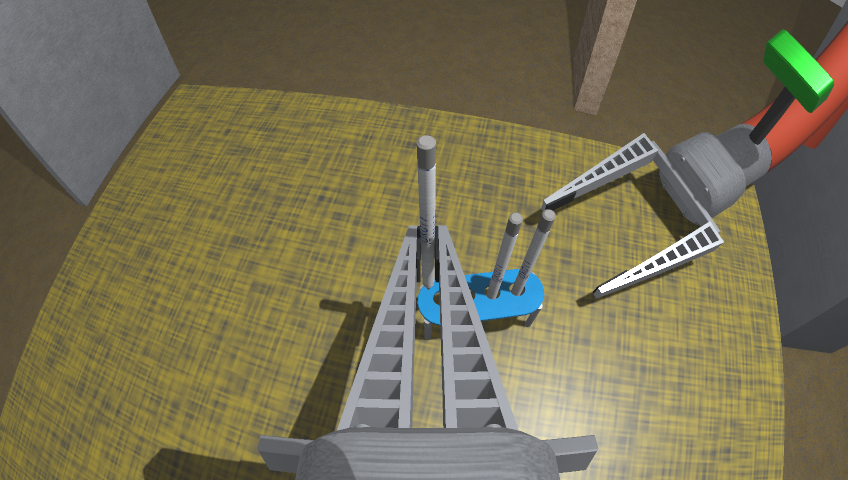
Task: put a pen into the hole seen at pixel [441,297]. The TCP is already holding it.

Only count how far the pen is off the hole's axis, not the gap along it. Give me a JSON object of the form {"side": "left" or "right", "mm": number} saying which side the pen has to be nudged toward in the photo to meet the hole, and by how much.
{"side": "right", "mm": 8.7}
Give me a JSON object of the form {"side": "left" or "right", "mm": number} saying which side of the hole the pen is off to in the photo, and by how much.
{"side": "left", "mm": 8.7}
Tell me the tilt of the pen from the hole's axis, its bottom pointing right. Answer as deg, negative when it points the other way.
0
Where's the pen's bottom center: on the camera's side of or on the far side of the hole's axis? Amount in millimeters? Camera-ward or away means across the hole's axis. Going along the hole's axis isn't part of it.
Camera's side, 3.1 mm
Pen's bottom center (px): [428, 289]
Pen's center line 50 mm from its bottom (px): [427, 251]
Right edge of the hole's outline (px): [449, 298]
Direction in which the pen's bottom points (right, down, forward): [0.01, 0.51, 0.86]
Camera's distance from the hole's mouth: 29.6 cm
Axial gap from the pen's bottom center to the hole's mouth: 20.6 mm
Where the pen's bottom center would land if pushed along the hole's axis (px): [428, 301]
